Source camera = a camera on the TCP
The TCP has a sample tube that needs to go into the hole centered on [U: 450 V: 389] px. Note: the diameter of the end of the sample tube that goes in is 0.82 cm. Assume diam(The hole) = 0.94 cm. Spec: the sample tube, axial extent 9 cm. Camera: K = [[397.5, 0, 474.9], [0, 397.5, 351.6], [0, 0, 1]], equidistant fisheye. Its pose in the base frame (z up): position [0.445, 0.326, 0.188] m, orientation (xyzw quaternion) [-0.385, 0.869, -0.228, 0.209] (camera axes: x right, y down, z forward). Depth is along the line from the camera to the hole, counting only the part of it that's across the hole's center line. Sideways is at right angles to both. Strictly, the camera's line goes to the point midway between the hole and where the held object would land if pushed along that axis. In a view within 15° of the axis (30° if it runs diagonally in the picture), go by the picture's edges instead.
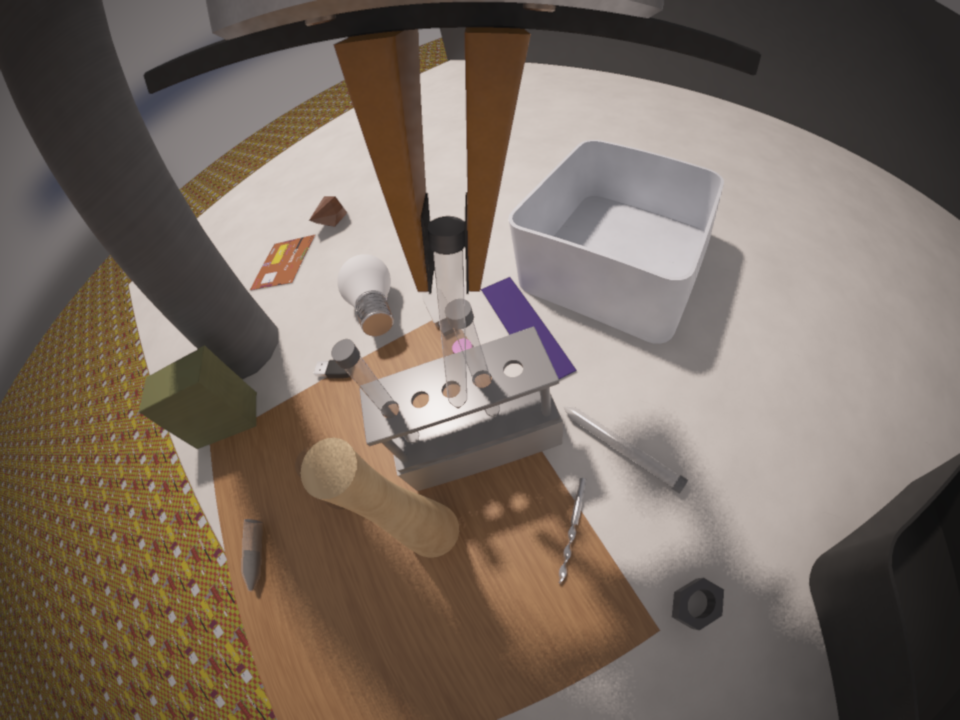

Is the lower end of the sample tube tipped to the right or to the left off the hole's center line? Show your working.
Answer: Lower end at (458, 407)
50 mm back along its center line: (452, 329)
If it were straight, that would be at (423, 338)
The difference has a component of 30.1 px to the right
At about 3.07 px/mm, that's 30.1 / 3.07 = 9.8 mm
Its tail end leans asin(9.8 / 50) = 11° that way, so its lower end points to the left
Final answer: Left

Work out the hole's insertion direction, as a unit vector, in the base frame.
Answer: [0.00, 0.00, -1.00]

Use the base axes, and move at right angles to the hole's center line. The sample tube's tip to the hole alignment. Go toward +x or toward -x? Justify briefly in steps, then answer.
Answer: Move to the right ≈ 0.6 mm, along [-0.24, -0.97, 0.00]
Move away from the viewer ≈ 14.3 mm, along [0.97, -0.24, 0.00]
x: 0.6 × -0.24 + 14.3 × 0.97 = 13.7 mm
Final answer: +x

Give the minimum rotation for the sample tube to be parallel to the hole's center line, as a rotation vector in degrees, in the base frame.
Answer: [-11, 4, 0]

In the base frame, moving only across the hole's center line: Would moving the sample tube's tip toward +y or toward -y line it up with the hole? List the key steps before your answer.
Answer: Move to the right ≈ 0.6 mm, along [-0.24, -0.97, 0.00]
Move away from the viewer ≈ 14.3 mm, along [0.97, -0.24, 0.00]
y: 0.6 × -0.97 + 14.3 × -0.24 = -4.0 mm
Final answer: -y

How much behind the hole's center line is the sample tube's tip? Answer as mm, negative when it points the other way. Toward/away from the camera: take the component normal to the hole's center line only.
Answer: -14.3

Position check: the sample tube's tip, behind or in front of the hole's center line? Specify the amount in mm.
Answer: 14.3 mm in front
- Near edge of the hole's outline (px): (454, 397)
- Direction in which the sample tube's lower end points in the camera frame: [0.00, 0.62, 0.79]
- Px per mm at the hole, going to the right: 2.2
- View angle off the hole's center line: 32°
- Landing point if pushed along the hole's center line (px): (461, 414)
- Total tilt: 11°
